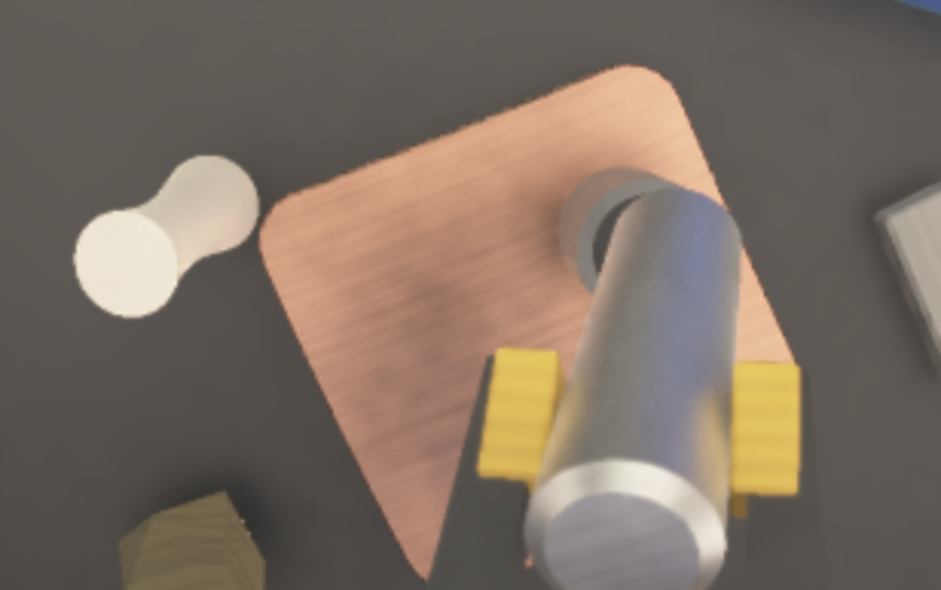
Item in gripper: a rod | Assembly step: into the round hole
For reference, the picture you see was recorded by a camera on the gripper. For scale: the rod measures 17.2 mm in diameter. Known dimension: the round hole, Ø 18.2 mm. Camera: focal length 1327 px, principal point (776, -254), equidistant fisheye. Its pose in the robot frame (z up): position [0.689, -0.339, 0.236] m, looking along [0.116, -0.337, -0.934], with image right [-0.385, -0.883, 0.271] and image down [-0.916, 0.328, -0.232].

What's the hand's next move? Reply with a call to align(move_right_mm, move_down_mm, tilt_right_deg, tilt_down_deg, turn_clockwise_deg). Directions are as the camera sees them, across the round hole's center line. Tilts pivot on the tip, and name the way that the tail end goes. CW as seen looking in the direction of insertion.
align(1.6, 5.3, 15, -15, 0)

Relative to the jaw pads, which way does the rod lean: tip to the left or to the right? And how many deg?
0°

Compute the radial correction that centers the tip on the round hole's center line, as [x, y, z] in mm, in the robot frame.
[-5.5, 0.6, 0.0]

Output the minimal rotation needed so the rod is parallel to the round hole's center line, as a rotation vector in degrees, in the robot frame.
[20, 8, 0]

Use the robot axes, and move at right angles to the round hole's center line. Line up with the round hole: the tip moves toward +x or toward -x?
-x

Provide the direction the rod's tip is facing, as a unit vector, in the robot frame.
[0.13, -0.34, -0.93]
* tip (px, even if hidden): (678, 241)
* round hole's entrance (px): (650, 251)
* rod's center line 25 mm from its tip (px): (663, 321)
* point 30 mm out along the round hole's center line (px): (691, 281)
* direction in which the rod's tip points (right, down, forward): [0.00, -0.02, 1.00]
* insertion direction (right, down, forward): [-0.27, 0.23, 0.93]
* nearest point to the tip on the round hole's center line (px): (689, 280)
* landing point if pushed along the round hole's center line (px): (640, 217)
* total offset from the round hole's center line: 5.6 mm
